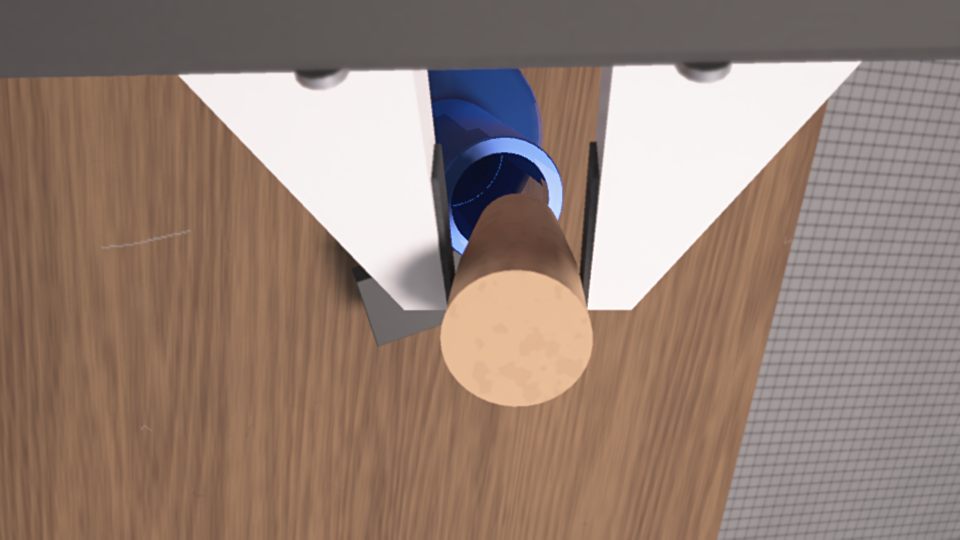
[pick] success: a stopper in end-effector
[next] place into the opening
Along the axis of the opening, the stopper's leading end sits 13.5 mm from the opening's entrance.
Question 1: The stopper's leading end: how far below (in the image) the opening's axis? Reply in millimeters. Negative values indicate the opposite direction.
1.9
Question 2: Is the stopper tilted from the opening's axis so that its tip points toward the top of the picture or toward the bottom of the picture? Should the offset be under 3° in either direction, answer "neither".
neither
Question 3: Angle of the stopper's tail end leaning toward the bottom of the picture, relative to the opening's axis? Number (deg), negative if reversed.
1
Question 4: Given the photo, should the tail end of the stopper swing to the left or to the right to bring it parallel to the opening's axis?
Right
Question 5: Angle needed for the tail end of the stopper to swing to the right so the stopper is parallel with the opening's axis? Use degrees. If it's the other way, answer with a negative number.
18
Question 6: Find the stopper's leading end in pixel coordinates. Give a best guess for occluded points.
(518, 233)
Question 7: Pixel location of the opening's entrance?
(500, 202)
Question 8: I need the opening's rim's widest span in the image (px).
103
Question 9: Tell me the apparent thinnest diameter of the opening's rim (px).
94
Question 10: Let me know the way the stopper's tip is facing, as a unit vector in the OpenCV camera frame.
[0.05, -0.38, 0.92]
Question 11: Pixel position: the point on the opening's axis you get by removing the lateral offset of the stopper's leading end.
(522, 222)
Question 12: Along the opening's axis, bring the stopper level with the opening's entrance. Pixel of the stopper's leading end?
(497, 212)
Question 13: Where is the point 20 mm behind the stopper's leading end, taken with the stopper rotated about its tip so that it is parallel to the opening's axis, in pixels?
(555, 271)
